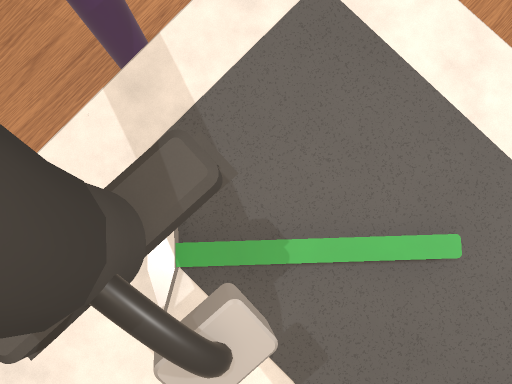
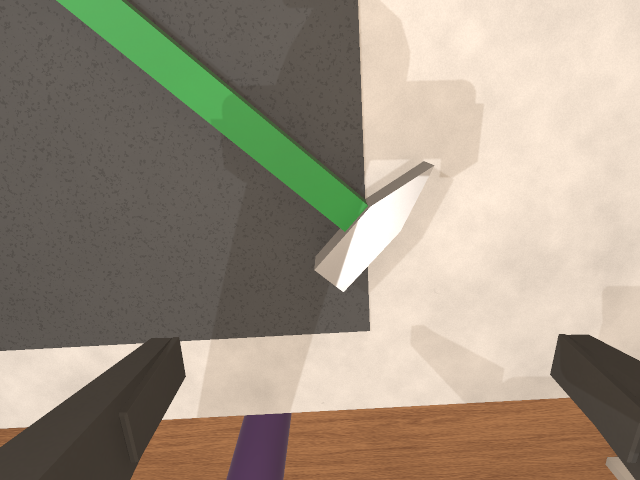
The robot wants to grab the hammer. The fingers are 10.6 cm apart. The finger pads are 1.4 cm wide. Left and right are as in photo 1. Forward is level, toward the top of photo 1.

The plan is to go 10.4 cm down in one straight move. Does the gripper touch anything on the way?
No
